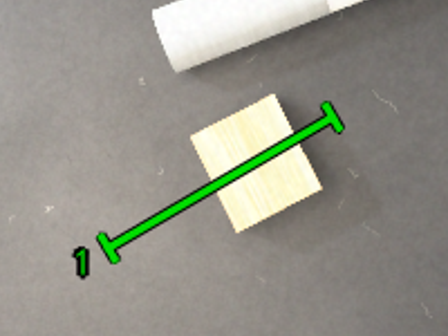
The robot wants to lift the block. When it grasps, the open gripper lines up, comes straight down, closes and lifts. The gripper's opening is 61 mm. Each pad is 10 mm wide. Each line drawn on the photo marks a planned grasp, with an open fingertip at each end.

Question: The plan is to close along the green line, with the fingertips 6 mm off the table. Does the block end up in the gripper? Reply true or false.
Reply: true
